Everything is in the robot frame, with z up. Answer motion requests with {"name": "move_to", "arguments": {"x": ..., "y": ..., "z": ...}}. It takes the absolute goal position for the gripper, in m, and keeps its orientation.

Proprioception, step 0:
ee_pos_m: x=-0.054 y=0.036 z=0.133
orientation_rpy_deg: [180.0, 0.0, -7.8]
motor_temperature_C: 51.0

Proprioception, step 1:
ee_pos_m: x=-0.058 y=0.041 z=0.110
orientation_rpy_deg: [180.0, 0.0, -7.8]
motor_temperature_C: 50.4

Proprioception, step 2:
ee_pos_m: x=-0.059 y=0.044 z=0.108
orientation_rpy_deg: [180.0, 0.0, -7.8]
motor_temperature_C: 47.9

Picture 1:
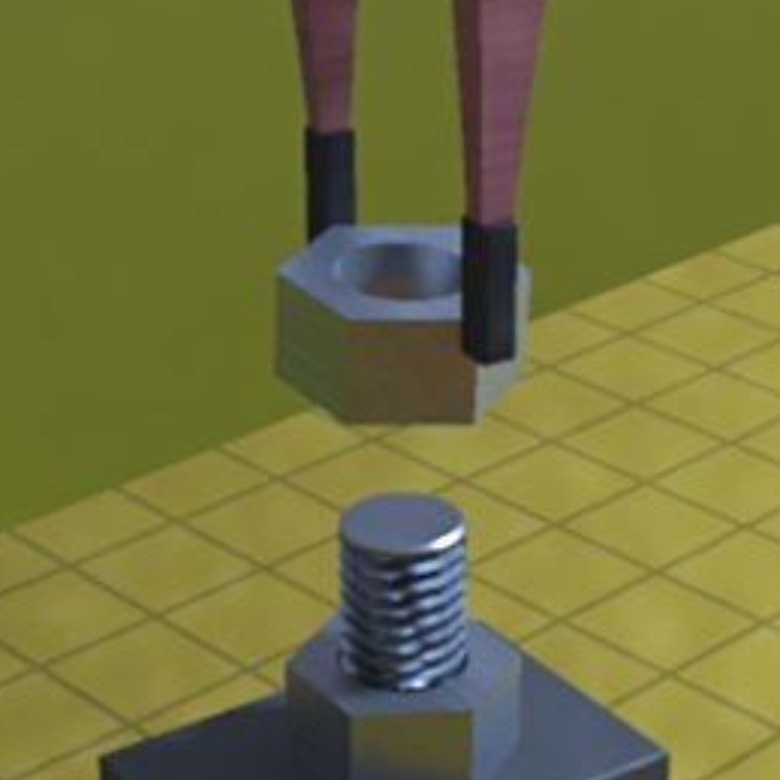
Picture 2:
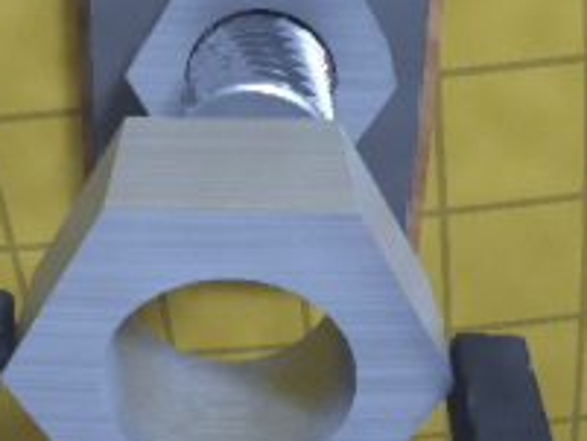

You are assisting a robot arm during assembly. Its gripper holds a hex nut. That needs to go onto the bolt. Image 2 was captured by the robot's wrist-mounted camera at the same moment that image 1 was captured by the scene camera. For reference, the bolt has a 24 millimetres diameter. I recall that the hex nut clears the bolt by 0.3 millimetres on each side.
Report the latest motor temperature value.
47.9 C

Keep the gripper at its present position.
{"name": "move_to", "arguments": {"x": -0.059, "y": 0.044, "z": 0.108}}
